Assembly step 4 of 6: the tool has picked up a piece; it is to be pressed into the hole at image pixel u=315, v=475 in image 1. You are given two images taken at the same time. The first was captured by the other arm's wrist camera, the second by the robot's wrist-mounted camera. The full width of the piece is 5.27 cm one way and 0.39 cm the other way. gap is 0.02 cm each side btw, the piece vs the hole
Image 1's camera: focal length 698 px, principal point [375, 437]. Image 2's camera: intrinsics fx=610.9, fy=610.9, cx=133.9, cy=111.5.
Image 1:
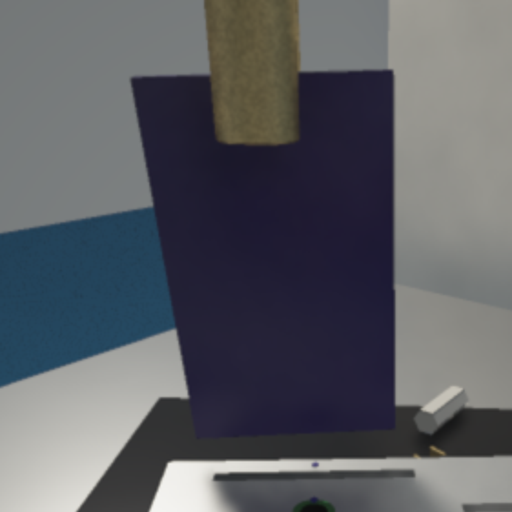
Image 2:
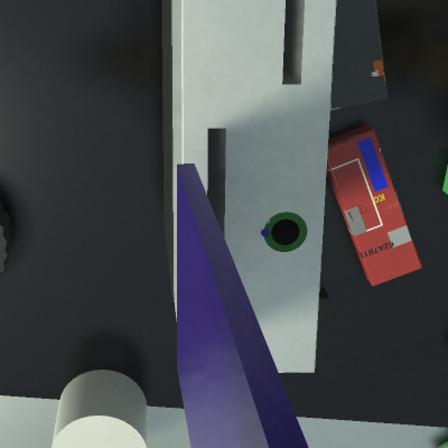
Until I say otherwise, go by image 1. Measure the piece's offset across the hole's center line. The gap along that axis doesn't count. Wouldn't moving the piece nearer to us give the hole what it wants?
Yes
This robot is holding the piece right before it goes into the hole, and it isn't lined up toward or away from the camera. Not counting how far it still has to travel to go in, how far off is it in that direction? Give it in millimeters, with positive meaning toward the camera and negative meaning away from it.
-8.4 mm
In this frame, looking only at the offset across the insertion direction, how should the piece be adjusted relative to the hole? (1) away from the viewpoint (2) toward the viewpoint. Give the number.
2
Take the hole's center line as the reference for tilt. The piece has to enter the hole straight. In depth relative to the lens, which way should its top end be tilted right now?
Away from the lens
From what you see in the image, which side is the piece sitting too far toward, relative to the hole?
The left
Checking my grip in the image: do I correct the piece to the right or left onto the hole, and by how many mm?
Right, 4.4 mm
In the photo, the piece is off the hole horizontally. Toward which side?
The left side
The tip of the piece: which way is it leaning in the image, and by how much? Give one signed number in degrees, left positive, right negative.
-2.3°
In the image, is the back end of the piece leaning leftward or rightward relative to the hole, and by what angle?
Leftward, 2.3°
